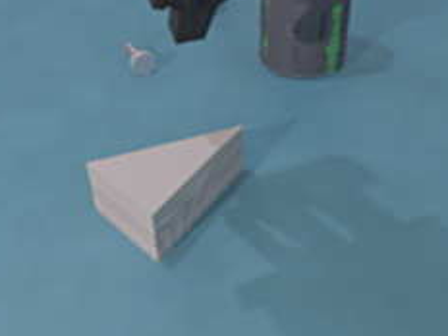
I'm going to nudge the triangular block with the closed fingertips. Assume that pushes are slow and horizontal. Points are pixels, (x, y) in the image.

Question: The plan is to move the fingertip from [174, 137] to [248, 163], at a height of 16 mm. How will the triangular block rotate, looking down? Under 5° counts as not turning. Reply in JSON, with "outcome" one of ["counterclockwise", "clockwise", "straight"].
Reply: {"outcome": "clockwise"}
